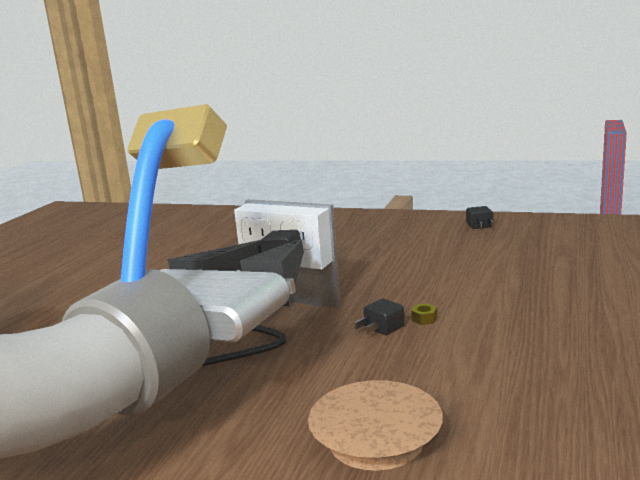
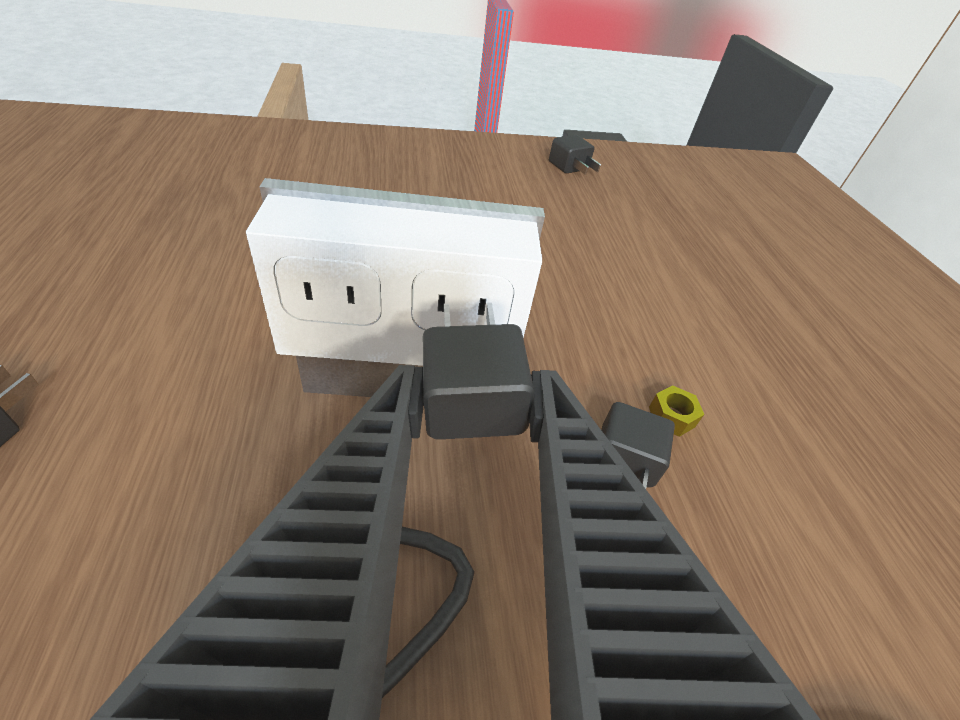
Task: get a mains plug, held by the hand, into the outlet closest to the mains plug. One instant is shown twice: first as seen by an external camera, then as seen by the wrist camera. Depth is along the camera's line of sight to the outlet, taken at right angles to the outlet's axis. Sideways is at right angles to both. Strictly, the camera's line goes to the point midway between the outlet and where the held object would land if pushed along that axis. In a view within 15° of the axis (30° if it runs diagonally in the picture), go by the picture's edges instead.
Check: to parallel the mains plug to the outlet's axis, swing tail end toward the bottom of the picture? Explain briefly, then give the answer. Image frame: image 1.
Leading end at (295, 234)
20 mm back along its center line: (285, 242)
If it were straight, that would be at (283, 242)
The difference has a component of 1.2 px toward the bottom of the picture
At about 1.22 px/mm, that's 1.2 / 1.22 = 1.0 mm
Its tail end leans asin(1.0 / 20) = 3° that way, so its leading end points toward the top of the picture
Answer: no

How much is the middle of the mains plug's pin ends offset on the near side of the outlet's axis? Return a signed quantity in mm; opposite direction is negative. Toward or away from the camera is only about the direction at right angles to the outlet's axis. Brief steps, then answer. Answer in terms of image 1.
Image 1: leading end at (295, 234), outlet at (296, 235)
Image 2: leading end at (467, 310), outlet at (461, 305)
Let g be the gap along the axis, d the offset away from image 1's camera, and s the offset downward in image 1
s ≈ -1.2 mm
In image 1 it looks 0.7 mm out along the axis: 0.57 g + 0.82 d = 0.7
In image 2 it looks 1.9 mm across the axis (right is positive): -0.86 d + 0.5 s = 1.9
Solving: g = 5.4 mm, d = -2.9 mm
Answer: 2.9

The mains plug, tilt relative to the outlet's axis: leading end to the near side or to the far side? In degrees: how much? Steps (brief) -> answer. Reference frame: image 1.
If it were straight, the mains plug would be seen about 35° from end-on
It's seen about 31° from end-on
Its tail end leans 35 - 31 = 4° to the near side, so its leading end points to the far side
Answer: 4 deg to the far side
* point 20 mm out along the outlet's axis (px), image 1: (285, 243)
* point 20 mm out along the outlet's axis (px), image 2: (459, 350)
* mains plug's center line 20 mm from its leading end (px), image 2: (472, 358)
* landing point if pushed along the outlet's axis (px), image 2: (468, 298)
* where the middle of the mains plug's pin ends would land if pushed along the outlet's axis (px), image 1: (298, 232)
